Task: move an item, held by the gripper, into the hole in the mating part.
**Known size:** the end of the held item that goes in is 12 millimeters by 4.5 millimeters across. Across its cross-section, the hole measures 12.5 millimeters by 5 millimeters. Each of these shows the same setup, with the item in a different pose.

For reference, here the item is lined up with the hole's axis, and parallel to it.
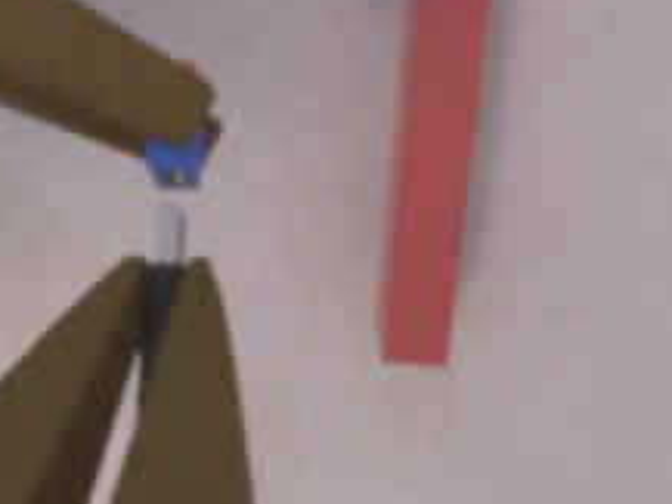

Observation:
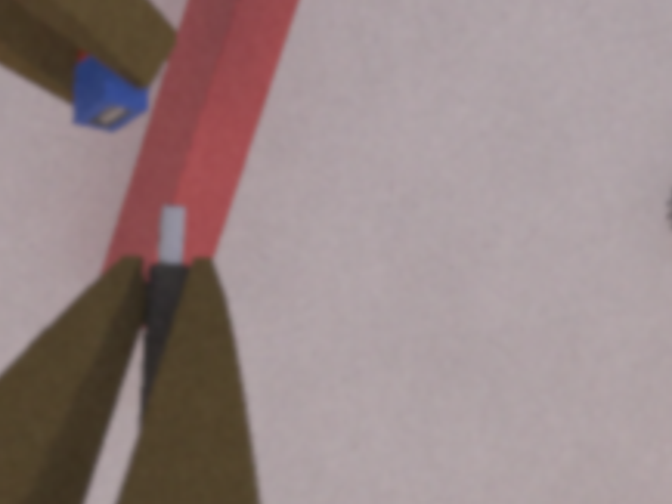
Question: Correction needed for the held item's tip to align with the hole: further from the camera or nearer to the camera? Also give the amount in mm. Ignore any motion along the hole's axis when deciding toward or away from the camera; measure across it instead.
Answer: nearer, 6.3 mm
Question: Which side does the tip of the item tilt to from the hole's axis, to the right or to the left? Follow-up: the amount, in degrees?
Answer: 0.0°
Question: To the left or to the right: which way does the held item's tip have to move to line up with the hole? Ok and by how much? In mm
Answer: left, 14.0 mm
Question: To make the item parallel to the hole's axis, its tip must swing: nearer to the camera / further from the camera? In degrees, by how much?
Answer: 0.0°
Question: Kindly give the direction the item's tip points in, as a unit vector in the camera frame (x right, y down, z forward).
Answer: [0.02, -0.97, 0.25]
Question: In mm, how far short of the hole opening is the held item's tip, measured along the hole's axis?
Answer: 17.6 mm

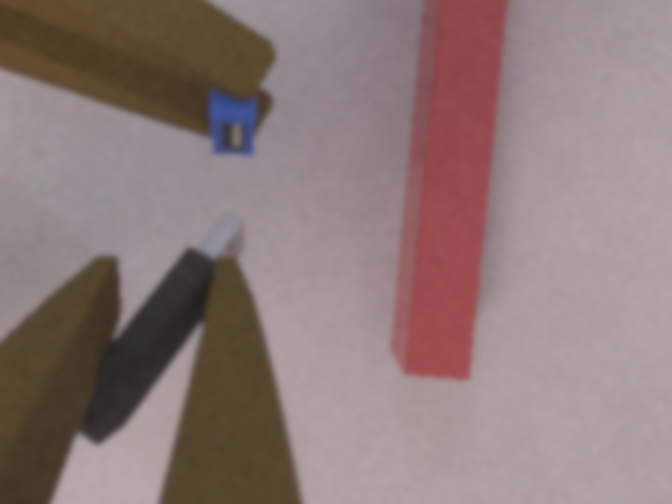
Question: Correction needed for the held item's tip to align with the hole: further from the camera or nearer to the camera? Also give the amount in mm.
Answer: nearer, 1.9 mm
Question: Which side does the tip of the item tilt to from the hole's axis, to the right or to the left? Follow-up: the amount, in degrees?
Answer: right, 30.9°
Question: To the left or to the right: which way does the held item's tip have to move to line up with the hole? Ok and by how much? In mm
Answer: left, 1.7 mm
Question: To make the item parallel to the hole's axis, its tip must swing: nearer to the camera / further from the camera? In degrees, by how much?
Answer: nearer, 8.4°
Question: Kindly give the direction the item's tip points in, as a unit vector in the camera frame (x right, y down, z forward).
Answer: [0.51, -0.71, 0.49]
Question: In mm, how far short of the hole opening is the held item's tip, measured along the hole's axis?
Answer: 21.1 mm

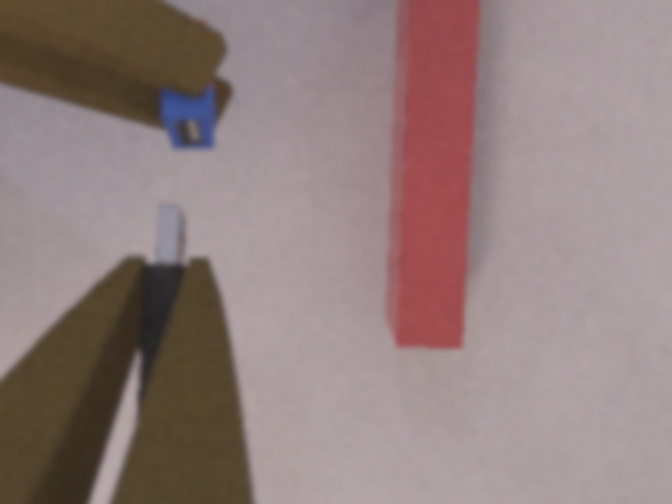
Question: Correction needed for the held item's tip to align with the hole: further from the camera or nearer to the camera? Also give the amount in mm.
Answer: nearer, 1.9 mm
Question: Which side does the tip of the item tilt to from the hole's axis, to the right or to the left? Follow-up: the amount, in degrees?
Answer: right, 2.5°
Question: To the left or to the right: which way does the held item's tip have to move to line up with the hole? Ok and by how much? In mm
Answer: right, 3.4 mm
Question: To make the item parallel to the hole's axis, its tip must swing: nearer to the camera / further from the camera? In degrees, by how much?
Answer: further, 5.5°
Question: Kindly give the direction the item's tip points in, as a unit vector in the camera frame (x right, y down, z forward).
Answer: [0.02, -0.97, 0.25]
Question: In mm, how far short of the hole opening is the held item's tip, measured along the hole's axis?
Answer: 17.3 mm

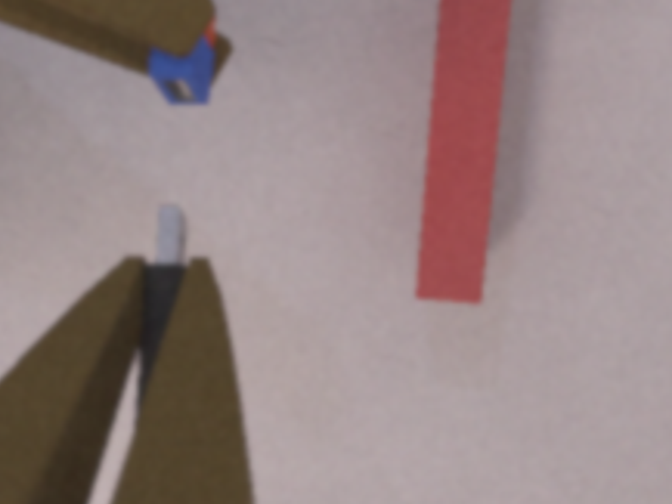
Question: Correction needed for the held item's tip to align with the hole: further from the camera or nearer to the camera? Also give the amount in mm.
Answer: further, 4.9 mm
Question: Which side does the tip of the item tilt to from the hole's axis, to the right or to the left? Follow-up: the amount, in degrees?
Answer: left, 1.3°
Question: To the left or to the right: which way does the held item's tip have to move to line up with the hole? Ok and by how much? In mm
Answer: left, 1.0 mm
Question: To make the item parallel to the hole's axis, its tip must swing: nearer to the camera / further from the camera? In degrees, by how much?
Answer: further, 0.1°
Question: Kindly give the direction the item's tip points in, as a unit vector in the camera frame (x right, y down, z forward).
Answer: [0.03, -0.97, 0.24]
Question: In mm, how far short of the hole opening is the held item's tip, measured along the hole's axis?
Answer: 28.9 mm

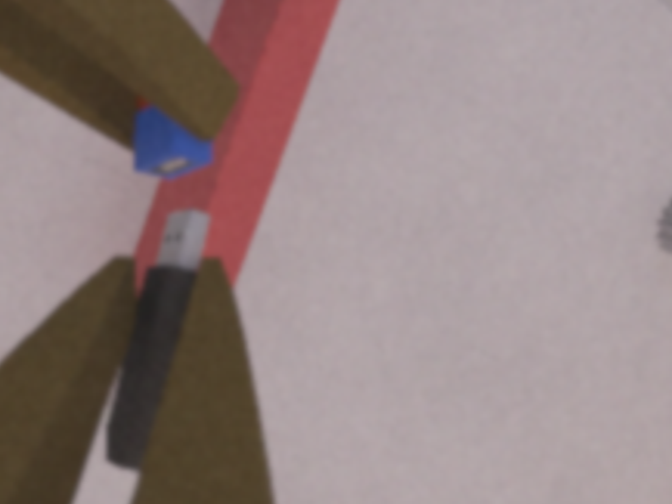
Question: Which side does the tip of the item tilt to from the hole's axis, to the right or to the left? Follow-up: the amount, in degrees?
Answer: right, 10.2°
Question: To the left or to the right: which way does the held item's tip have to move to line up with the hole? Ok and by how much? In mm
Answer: left, 4.3 mm
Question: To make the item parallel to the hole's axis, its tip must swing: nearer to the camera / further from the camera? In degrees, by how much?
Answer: further, 3.0°
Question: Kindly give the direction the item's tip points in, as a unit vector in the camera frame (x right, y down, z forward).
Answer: [0.21, -0.96, 0.20]
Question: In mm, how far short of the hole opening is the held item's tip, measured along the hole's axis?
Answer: 10.0 mm

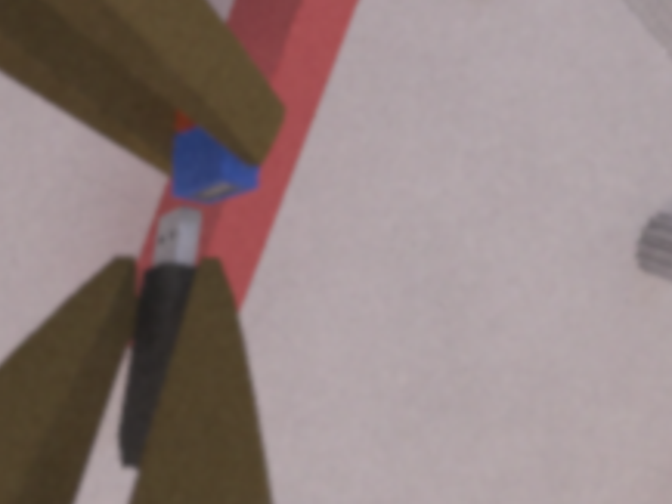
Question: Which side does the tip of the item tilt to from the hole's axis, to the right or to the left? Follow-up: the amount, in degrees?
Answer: right, 5.2°
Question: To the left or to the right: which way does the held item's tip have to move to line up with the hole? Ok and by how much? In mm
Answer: right, 6.7 mm
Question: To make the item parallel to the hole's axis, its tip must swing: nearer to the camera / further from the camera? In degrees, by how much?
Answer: nearer, 1.4°
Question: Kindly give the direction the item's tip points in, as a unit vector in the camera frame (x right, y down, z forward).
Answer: [0.10, -0.96, 0.28]
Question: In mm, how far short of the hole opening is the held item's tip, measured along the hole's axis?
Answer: 2.5 mm

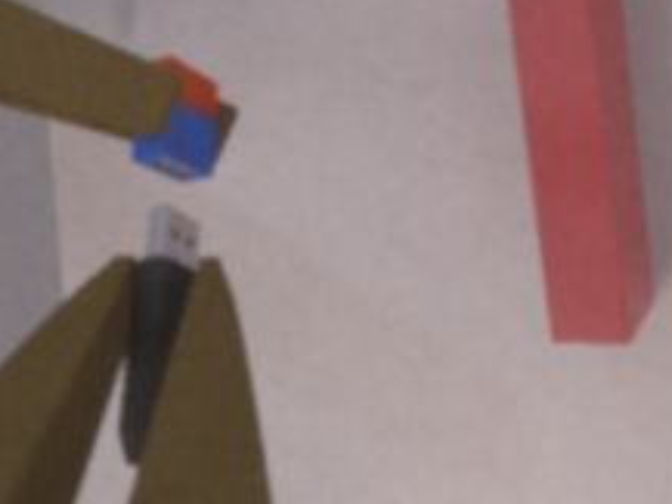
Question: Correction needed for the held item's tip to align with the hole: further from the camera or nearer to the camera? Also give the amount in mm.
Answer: further, 4.5 mm
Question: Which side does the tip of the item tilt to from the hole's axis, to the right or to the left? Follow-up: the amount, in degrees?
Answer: right, 1.5°
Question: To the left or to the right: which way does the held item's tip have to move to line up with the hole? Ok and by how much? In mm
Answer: left, 1.2 mm
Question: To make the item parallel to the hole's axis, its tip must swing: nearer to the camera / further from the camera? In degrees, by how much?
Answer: nearer, 8.4°
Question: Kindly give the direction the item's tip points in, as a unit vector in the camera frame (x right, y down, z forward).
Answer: [0.03, -0.91, 0.40]
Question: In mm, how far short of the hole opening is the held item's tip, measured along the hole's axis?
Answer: 11.6 mm
